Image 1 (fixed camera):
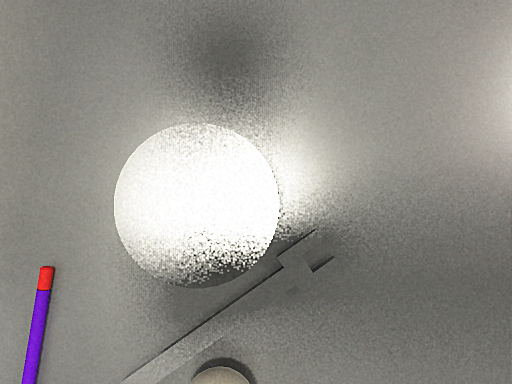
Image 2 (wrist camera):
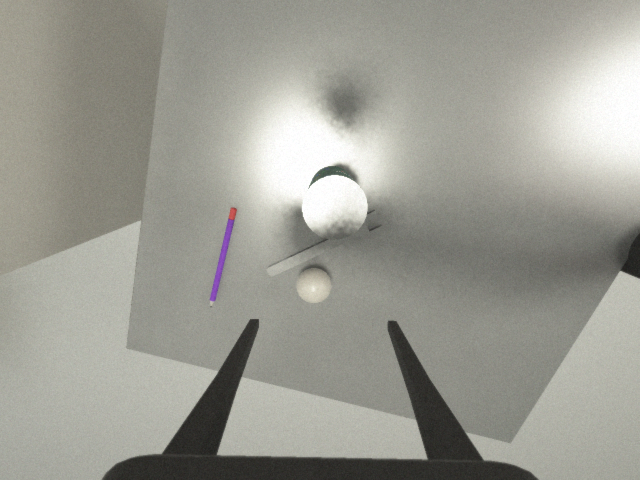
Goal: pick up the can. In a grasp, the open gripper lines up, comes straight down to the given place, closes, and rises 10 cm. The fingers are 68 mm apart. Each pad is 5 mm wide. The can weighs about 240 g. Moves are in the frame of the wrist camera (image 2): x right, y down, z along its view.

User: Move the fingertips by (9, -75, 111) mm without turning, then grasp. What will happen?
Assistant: It's held firmly, and lifts cleanly.

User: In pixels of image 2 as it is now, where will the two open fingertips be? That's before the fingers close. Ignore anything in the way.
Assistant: (293, 205) and (369, 206)
